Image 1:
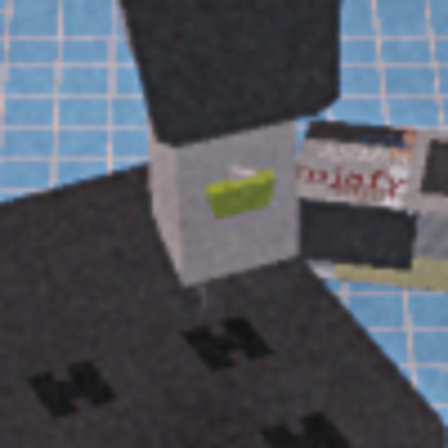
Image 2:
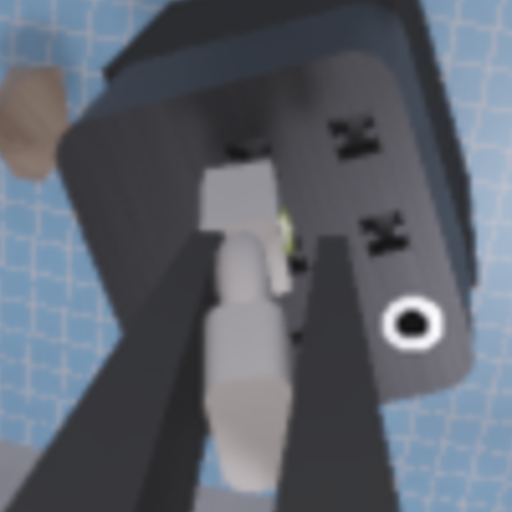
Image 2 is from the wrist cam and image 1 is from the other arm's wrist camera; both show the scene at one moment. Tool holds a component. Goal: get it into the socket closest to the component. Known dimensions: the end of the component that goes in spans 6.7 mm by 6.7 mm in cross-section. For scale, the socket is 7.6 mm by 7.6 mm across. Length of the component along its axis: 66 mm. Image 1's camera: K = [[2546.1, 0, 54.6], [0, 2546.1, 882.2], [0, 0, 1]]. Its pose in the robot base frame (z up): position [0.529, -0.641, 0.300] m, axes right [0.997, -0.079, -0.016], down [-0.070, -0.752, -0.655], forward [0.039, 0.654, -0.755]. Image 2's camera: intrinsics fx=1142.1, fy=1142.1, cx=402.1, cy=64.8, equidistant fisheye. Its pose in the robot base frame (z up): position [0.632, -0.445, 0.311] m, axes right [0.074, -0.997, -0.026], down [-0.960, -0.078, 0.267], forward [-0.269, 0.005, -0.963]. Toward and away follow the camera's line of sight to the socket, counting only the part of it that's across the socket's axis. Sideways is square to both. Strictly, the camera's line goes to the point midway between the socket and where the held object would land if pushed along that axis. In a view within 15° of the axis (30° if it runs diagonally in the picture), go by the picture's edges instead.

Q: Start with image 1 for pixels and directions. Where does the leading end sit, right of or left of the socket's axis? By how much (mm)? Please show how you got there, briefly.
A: Leading end at (226, 280), socket at (227, 342)
Gap along the axis ≈ 8.0 mm
Pushed straight in, it lands at (224, 342)
Its miss has a component of 3.3 px left
Scale that way ≈ 9.29 px/mm
Offset = 3.3 / 9.29 = 0.4 mm
=> 0.4 mm left
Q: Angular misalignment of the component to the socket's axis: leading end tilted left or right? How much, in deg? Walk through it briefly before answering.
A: Leading end at (226, 280)
10 mm back along its center line: (224, 211)
If it were straight, that would be at (230, 198)
The difference has a component of 5.4 px left
At about 9.79 px/mm, that's 5.4 / 9.79 = 0.6 mm
Its tail end leans asin(0.6 / 10) = 3° that way, so its leading end points right
=> 3 degrees right
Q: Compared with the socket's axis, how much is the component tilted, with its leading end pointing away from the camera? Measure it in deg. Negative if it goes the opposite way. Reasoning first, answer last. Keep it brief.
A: Leading end at (226, 280)
10 mm back along its center line: (224, 211)
If it were straight, that would be at (230, 198)
The difference has a component of 10.7 px closer to the camera
At about 5.68 px/mm, that's 10.7 / 5.68 = 1.9 mm
Its tail end leans asin(1.9 / 10) = 11° that way, so its leading end points farther from the camera
=> +11
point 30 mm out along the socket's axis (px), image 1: (238, 95)
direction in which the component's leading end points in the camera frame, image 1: [0.08, 0.50, 0.86]
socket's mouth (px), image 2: (251, 162)
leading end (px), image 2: (243, 181)
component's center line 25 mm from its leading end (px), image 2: (246, 258)
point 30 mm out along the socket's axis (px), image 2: (221, 233)
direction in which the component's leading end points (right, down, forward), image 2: [-0.15, -0.36, 0.92]
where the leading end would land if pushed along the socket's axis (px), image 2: (250, 164)
